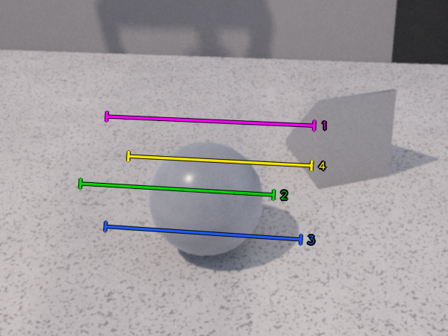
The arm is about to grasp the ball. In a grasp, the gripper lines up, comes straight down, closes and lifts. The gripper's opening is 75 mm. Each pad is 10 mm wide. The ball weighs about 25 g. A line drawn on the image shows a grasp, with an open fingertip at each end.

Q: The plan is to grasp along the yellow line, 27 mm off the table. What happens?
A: It slips out as the fingers close.
